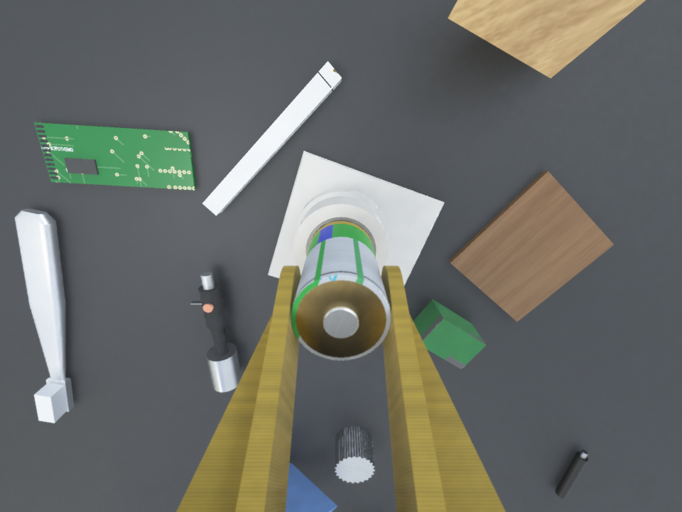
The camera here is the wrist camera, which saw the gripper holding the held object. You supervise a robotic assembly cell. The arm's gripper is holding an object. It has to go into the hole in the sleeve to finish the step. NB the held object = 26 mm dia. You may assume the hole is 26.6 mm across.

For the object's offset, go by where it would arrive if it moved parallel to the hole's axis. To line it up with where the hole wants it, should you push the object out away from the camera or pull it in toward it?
Push out
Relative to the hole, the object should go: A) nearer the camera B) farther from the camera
B
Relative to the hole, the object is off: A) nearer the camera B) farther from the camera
A
